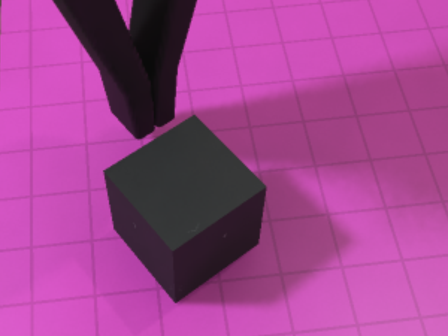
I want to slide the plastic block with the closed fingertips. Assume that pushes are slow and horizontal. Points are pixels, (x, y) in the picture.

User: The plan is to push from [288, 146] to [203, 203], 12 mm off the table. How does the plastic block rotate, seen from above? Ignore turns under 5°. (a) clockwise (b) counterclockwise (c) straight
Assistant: c
